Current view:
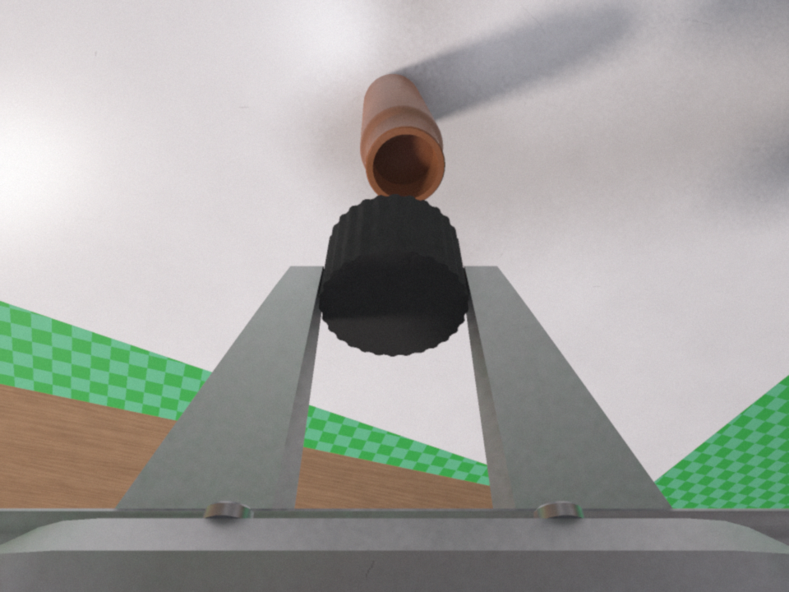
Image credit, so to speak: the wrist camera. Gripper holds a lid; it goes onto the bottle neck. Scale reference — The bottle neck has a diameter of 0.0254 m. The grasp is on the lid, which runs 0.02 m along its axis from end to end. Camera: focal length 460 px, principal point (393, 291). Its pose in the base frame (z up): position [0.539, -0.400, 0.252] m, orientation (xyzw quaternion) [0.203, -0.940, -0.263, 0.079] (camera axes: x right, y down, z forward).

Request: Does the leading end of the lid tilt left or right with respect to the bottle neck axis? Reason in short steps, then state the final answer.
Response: Leading end at (393, 250)
10 mm back along its center line: (393, 278)
If it were straight, that would be at (395, 271)
The difference has a component of 3.0 px left
At about 4.49 px/mm, that's 3.0 / 4.49 = 0.7 mm
Its rear end leans asin(0.7 / 10) = 4° that way, so its leading end points right
=> right

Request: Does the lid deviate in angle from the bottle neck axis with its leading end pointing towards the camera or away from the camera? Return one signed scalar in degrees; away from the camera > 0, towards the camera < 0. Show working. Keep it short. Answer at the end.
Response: Leading end at (393, 250)
10 mm back along its center line: (393, 278)
If it were straight, that would be at (395, 271)
The difference has a component of 7.2 px away from the camera
At about 3.91 px/mm, that's 7.2 / 3.91 = 1.8 mm
Its rear end leans asin(1.8 / 10) = 10° that way, so its leading end points towards the camera
=> -10

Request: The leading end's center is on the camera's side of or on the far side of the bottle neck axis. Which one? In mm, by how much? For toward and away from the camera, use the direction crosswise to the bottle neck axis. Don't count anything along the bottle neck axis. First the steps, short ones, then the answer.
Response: Leading end at (393, 250), bottle neck at (405, 168)
Gap along the axis ≈ 45.1 mm
Pushed straight on, it lands at (388, 187)
Its miss has a component of 16.8 px away from the camera
Scale that way ≈ 3.06 px/mm
Offset = 16.8 / 3.06 = 5.5 mm
=> far side, 5.5 mm

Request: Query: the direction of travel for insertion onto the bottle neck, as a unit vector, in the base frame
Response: [0.00, 0.00, -1.00]

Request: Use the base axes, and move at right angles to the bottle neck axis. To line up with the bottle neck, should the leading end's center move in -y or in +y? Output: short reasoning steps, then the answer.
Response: Move right ≈ 6.5 mm, along [-0.83, -0.55, 0.00]
Move away from the camera ≈ -5.5 mm, along [-0.55, 0.83, 0.00]
y: 6.5 × -0.55 + -5.5 × 0.83 = -8.1 mm
=> -y

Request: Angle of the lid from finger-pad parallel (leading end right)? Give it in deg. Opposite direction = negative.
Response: 0

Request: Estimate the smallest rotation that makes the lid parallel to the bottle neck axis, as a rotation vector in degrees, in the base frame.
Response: [11, 3, 0]
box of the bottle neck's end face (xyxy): [367, 128, 443, 204]
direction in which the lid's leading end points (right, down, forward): [0.00, -0.68, 0.73]
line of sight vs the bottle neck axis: 17°
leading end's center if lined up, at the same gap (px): (417, 225)
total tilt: 11°
